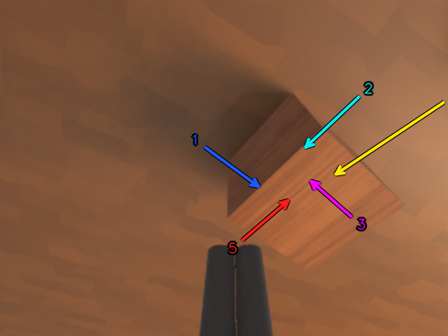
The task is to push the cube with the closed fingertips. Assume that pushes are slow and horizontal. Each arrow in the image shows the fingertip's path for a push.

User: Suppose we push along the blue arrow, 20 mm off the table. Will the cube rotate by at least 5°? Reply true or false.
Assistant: true
